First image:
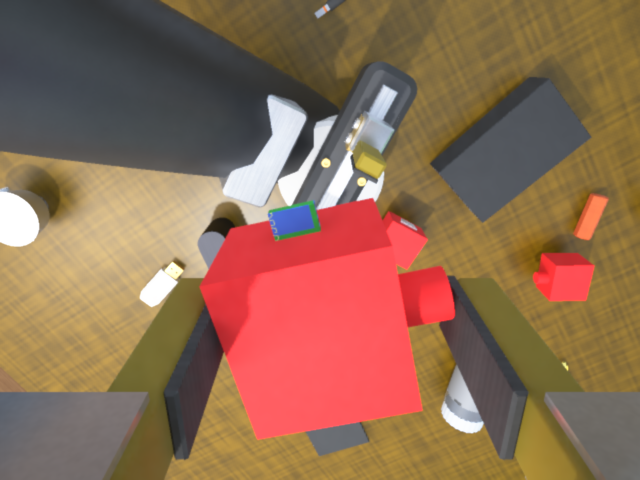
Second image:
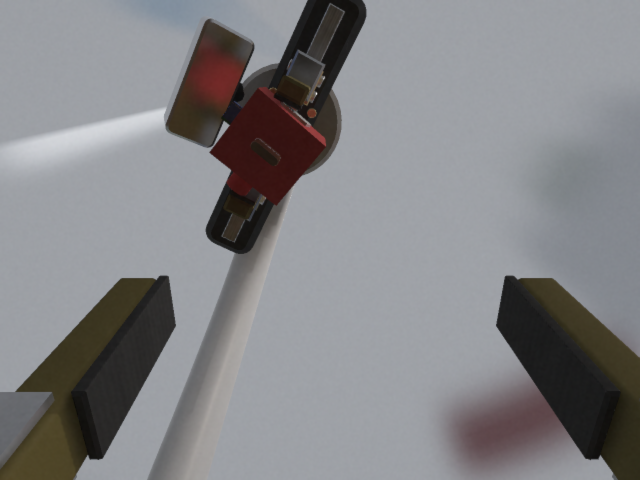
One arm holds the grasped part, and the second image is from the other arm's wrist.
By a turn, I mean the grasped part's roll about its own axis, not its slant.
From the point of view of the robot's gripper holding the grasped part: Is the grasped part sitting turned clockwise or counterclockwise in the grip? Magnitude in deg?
13 degrees counterclockwise
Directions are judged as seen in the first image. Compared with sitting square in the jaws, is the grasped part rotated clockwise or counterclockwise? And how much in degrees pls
13 degrees counterclockwise
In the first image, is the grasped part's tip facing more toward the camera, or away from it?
Away
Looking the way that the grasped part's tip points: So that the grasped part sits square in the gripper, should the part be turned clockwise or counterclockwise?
Clockwise
